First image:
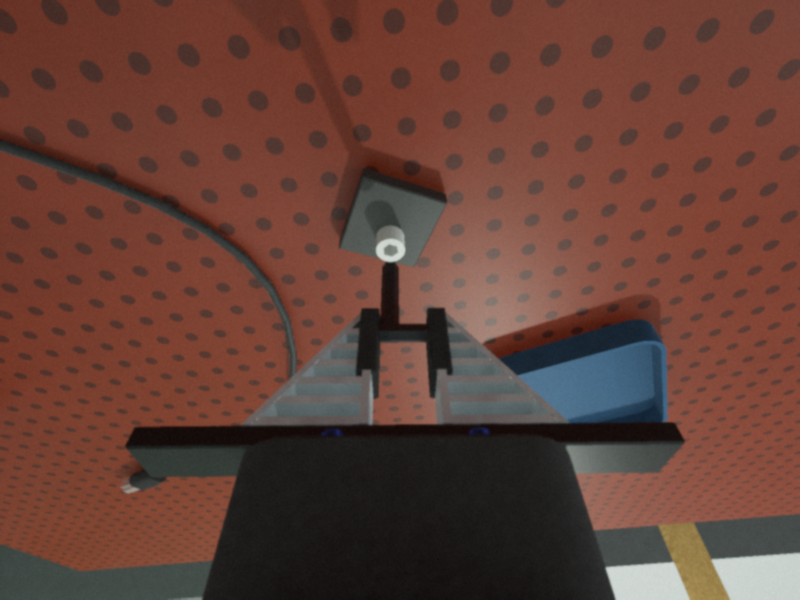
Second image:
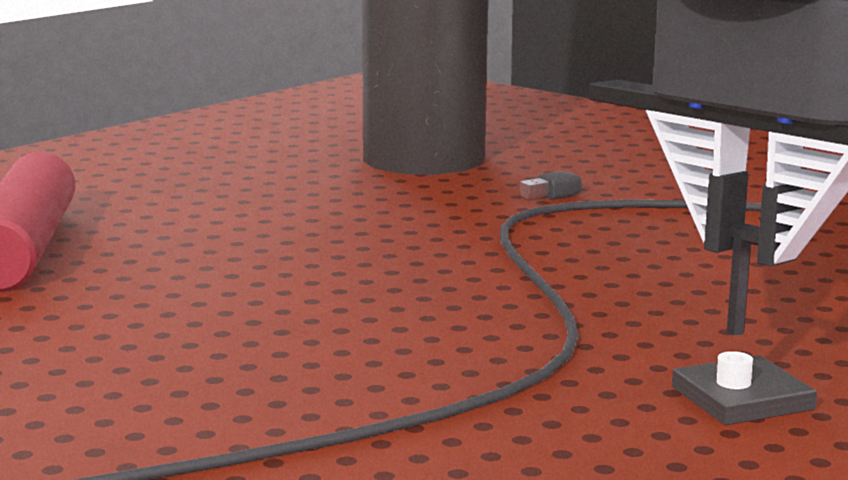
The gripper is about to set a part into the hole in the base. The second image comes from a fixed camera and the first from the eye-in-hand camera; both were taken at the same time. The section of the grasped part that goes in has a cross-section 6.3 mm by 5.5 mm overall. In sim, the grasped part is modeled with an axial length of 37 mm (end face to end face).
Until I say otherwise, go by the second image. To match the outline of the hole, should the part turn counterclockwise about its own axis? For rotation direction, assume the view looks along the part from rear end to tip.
no
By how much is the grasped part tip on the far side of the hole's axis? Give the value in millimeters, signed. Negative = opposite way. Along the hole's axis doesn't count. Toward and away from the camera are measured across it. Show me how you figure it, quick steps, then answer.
The second image: tip at [735, 333], hole at [735, 358]
The first image: tip at [390, 266], hole at [390, 250]
Let g be the gap along the axis, d the offset away from the second image's camera, and s the offset to the right in the second image
s ≈ -0.5 mm
In the second image it looks 8.2 mm out along the axis: 0.93 g + 0.37 d = 8.2
In the first image it looks 6.1 mm out along the axis: 0.63 g - 0.63 d - 0.45 s = 6.1
Solving: g = 9.0 mm, d = -0.4 mm
Answer: -0.4
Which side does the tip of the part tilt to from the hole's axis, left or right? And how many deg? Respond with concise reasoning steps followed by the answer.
Tip at [735, 333]
30 mm back along its center line: [742, 244]
If it were straight, that would be at [740, 246]
The difference has a component of 1.0 px right
At about 3.15 px/mm, that's 1.0 / 3.15 = 0.3 mm
Its rear end leans asin(0.3 / 30) = 1° that way, so its tip points left
Answer: 1° left
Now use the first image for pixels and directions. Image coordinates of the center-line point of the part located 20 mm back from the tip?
[389, 302]
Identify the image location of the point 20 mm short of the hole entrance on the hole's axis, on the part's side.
[391, 286]
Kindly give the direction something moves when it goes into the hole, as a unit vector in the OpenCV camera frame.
[-0.04, -0.72, 0.70]
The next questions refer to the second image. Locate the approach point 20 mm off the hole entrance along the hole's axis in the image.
[739, 301]
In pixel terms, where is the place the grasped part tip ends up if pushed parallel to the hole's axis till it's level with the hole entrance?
[733, 358]
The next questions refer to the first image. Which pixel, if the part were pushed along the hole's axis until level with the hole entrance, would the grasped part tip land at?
[389, 251]
